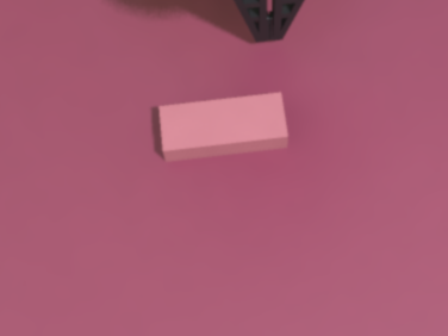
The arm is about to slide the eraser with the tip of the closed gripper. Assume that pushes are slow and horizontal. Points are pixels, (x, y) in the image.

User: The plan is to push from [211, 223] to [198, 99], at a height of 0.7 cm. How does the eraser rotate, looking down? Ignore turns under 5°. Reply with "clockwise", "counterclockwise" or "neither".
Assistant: clockwise
